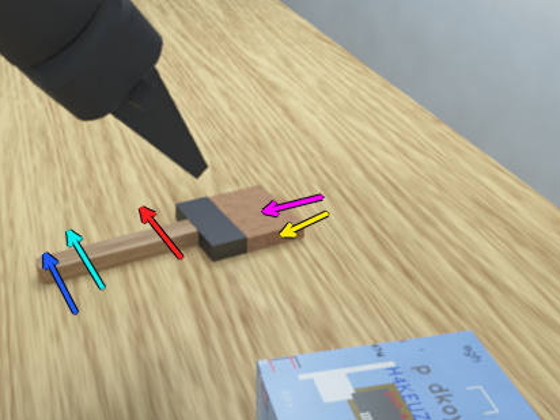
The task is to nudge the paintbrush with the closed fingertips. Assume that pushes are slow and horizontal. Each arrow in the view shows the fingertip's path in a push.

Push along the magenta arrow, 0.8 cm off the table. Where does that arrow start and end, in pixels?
From [321, 197] to [264, 211]

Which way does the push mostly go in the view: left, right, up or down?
left

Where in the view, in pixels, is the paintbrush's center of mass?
[198, 230]

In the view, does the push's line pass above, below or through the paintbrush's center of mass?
Through it

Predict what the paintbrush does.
It slides along with almost no turn.
